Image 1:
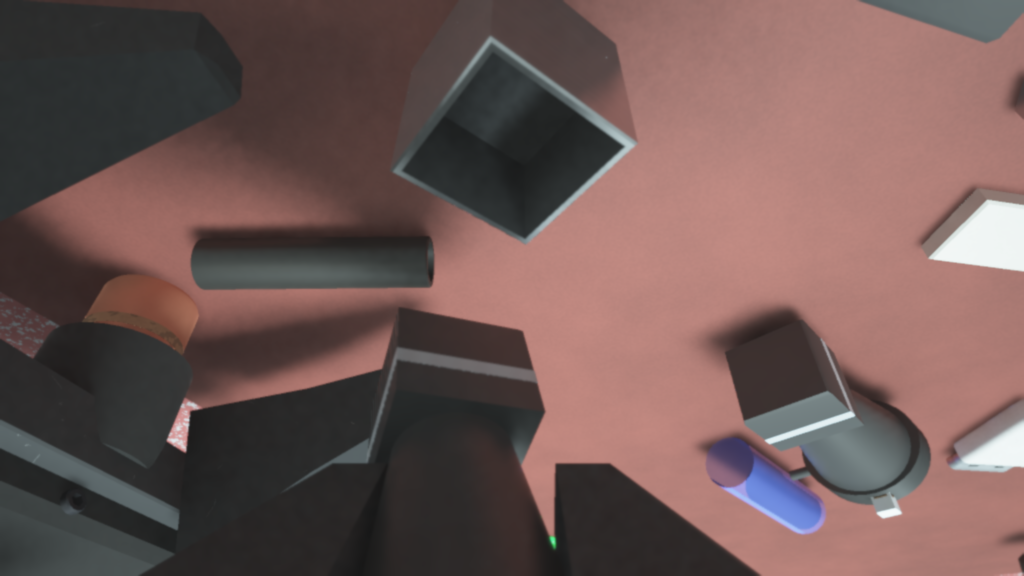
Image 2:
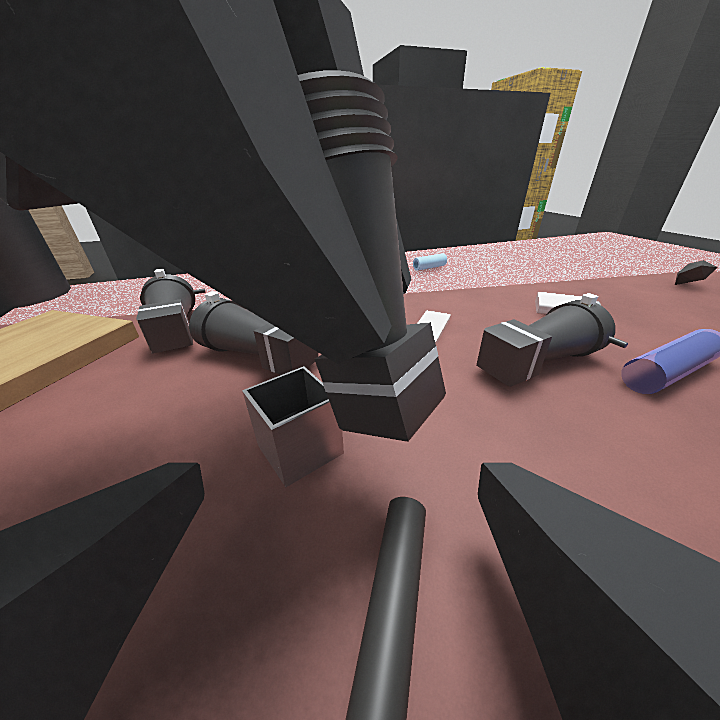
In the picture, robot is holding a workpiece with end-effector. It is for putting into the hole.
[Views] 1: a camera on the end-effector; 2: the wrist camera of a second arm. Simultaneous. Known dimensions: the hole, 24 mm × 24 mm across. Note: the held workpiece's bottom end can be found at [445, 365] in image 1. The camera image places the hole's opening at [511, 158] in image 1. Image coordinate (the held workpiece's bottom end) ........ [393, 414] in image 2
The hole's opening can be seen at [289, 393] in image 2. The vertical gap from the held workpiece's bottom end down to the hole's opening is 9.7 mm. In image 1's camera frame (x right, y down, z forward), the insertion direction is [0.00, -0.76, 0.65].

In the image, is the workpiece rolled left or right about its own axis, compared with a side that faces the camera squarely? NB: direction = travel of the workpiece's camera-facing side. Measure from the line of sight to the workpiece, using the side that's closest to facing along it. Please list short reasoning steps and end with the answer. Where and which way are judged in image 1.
Across its tip, its midline runs from [387, 356] to [500, 374]
Square to the camera, that would run from [386, 371] to [503, 360]
So it's rolled about 19° right
Answer: right

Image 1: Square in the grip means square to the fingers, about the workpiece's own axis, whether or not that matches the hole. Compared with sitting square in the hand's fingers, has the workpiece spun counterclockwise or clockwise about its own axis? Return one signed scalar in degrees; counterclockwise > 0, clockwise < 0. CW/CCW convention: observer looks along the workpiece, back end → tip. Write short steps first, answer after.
Across its tip, its midline runs from [387, 356] to [500, 374]
Square in the fingers, that would run from [386, 371] to [503, 360]
So it's rolled about 19° clockwise
Answer: -19

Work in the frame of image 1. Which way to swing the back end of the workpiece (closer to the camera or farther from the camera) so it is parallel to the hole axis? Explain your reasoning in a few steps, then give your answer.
If it were straight, the workpiece would be seen about 57° from end-on
It's seen about 38° from end-on
Its back end leans 57 - 38 = 19° closer to the camera, so its tip points farther from the camera
Answer: farther

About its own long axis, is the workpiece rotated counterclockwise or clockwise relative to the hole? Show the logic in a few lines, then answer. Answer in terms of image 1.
Across its tip, its midline runs from [387, 356] to [500, 374]
Matched to the hole, that would run from [394, 342] to [493, 387]
So it's rolled about 17° counterclockwise
Answer: counterclockwise

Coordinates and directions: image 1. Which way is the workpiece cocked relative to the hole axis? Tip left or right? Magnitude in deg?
left, 7°

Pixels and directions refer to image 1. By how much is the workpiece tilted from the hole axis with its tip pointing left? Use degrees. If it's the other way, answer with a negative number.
+7

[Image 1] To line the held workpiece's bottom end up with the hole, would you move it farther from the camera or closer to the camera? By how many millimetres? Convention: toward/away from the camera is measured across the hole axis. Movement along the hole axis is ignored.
closer, 42.2 mm

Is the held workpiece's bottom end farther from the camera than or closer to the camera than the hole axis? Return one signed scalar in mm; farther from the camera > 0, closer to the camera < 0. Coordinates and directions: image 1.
+42.2
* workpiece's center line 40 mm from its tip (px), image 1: [460, 549]
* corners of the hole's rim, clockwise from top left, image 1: [492, 51], [625, 146], [525, 239], [401, 171]
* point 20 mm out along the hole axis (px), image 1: [510, 255]
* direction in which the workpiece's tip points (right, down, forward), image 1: [-0.15, -0.51, 0.85]
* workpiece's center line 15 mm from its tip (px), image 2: [380, 367]
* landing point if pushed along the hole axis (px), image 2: [392, 437]
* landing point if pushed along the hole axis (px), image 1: [449, 325]

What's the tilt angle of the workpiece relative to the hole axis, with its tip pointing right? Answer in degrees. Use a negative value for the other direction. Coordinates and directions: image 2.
+13

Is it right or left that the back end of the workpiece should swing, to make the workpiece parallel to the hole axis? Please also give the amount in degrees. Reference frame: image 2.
right, 13°

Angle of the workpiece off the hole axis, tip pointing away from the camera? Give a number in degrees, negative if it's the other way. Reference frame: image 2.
-15
